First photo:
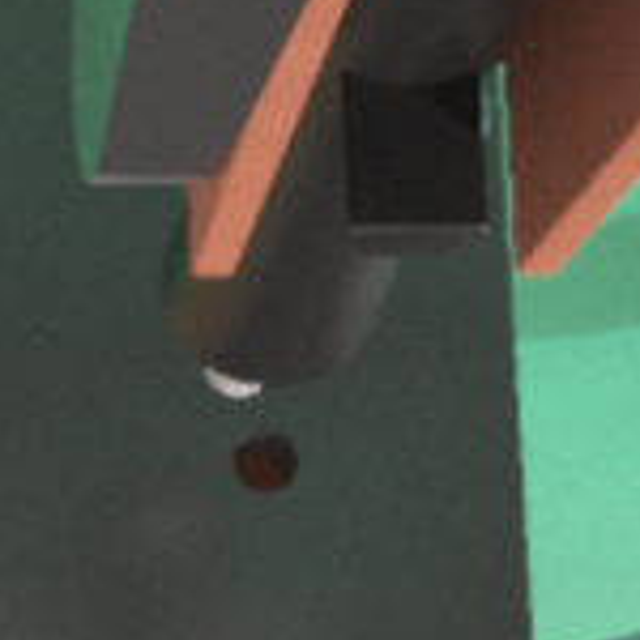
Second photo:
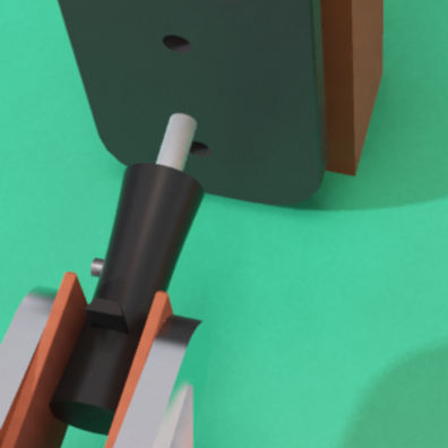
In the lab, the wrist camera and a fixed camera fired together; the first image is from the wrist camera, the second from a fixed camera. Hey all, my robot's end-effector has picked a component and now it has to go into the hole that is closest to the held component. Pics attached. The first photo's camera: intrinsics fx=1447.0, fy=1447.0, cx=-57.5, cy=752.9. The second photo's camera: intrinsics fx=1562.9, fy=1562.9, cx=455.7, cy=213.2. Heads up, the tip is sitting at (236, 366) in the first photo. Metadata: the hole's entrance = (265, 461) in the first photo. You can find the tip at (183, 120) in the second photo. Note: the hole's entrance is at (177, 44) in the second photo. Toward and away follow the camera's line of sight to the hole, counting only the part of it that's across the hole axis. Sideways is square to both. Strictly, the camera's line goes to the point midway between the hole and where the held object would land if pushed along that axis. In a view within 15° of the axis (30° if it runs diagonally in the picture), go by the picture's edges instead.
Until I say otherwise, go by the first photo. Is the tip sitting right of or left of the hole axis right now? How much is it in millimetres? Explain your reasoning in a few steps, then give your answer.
Tip at (236, 366), hole at (265, 461)
Gap along the axis ≈ 10.3 mm
Pushed straight in, it lands at (205, 433)
Its miss has a component of 65.8 px left
Scale that way ≈ 16.22 px/mm
Offset = 65.8 / 16.22 = 4.1 mm
=> 4.1 mm left
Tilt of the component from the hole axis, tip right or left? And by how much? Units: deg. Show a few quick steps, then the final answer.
Tip at (236, 366)
30 mm back along its center line: (385, 9)
If it were straight, that would be at (400, 10)
The difference has a component of 14.4 px left
At about 29.08 px/mm, that's 14.4 / 29.08 = 0.5 mm
Its tail end leans asin(0.5 / 30) = 1° that way, so its tip points right
=> 1 degree right
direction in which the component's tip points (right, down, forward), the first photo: [0.03, 0.14, 0.99]
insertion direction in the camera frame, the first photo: [0.01, 0.14, 0.99]
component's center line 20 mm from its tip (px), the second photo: (142, 253)
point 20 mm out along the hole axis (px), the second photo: (133, 171)
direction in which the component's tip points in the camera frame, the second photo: [0.18, -0.87, 0.47]
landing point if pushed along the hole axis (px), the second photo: (205, 56)
